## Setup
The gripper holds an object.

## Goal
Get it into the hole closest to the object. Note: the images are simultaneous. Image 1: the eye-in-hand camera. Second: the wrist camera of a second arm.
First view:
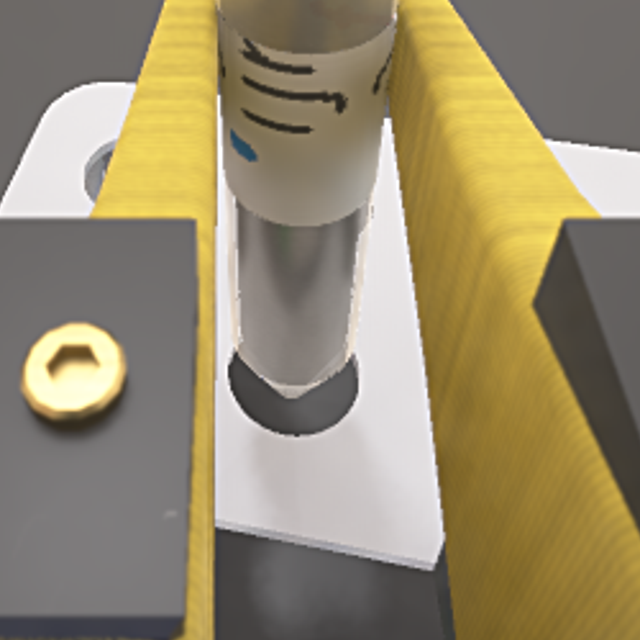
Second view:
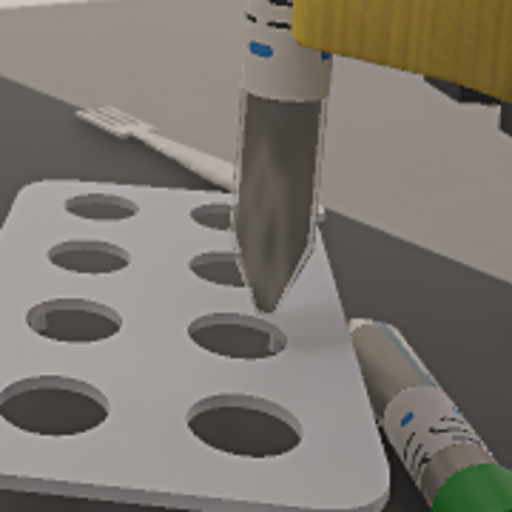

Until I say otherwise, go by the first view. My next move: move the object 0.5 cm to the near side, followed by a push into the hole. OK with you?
Not yet. That move goes the wrong way. Shift the object 0.5 cm to the far side. Then guide it straight in.

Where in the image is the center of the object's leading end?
(291, 384)

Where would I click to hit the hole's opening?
(293, 371)

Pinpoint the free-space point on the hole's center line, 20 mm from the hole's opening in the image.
(302, 288)

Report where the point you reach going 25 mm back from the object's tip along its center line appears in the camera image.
(295, 273)

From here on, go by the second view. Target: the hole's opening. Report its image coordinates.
(237, 335)

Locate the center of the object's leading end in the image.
(265, 312)

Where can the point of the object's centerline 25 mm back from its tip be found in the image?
(276, 186)

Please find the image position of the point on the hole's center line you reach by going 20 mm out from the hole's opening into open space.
(244, 234)

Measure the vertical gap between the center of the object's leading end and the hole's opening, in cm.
0.5

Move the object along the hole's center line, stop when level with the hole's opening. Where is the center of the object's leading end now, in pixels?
(263, 337)

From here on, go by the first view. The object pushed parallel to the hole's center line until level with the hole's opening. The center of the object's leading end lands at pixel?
(289, 403)
